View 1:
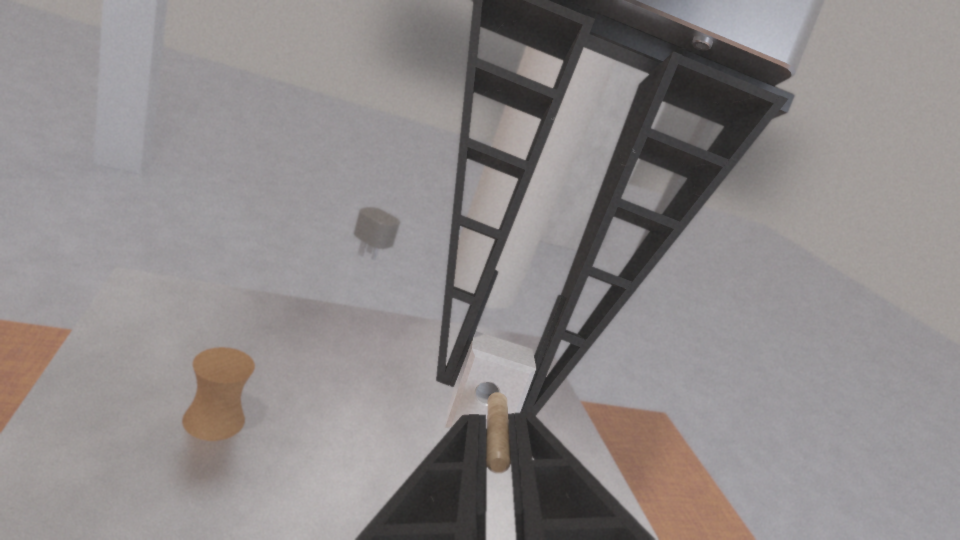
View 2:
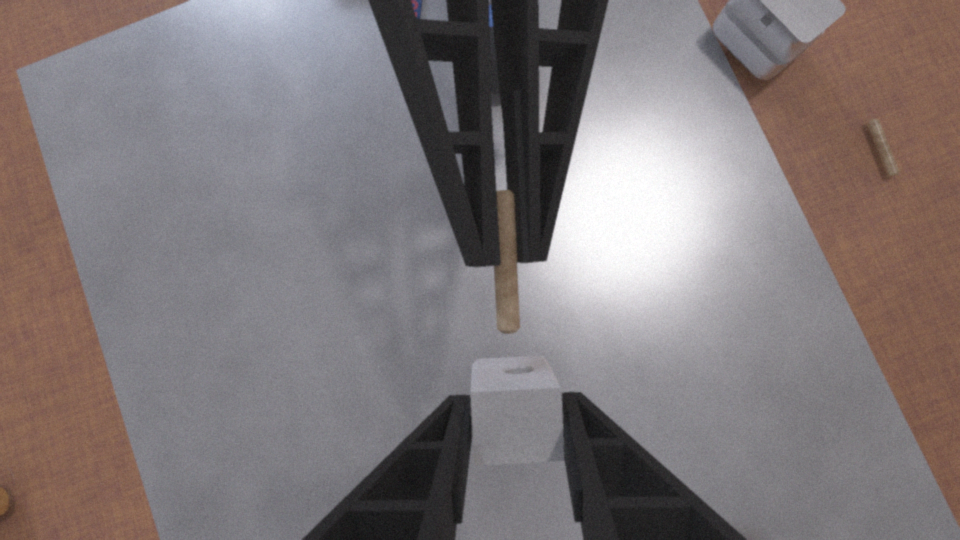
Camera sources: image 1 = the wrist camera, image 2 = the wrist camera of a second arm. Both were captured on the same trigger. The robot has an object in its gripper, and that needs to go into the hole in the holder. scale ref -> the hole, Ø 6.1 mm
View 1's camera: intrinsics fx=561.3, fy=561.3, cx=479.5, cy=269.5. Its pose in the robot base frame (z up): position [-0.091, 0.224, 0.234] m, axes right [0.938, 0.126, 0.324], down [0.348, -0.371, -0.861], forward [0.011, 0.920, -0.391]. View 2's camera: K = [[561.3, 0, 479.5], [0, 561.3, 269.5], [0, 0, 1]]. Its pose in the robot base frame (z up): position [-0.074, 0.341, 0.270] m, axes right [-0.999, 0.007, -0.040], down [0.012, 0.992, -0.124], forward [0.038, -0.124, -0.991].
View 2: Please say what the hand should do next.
Move the object 1.6 mm right and 3.0 mm away from the camera. Then slide it straight in.
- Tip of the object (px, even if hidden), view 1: (497, 400)
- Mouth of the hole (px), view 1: (487, 393)
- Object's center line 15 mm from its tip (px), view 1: (497, 430)
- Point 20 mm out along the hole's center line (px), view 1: (486, 431)
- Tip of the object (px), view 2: (508, 332)
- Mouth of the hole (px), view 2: (518, 369)
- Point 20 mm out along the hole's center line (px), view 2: (513, 275)
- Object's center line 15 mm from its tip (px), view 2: (505, 259)
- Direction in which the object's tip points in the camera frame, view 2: [0.05, 1.00, 0.07]
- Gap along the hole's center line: 8.6 mm
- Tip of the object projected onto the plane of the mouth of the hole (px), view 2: (510, 373)
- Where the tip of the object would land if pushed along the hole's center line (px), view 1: (497, 385)
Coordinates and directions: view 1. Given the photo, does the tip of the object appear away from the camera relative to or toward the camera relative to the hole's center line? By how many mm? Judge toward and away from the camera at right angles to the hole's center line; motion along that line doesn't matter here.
2.3 mm toward
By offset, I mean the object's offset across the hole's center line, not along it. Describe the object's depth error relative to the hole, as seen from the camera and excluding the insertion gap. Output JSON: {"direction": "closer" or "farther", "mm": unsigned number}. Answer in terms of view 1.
{"direction": "closer", "mm": 2.3}
